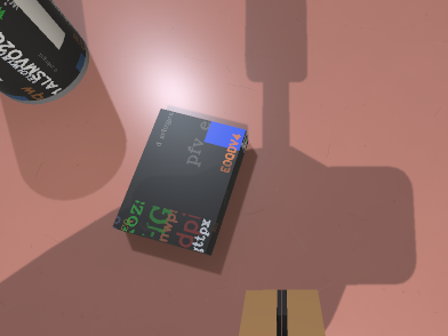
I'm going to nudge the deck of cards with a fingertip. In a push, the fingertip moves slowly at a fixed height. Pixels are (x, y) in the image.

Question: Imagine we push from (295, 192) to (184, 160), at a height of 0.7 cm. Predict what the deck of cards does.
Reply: It slides, and turns counterclockwise by about 20° (seen from above).
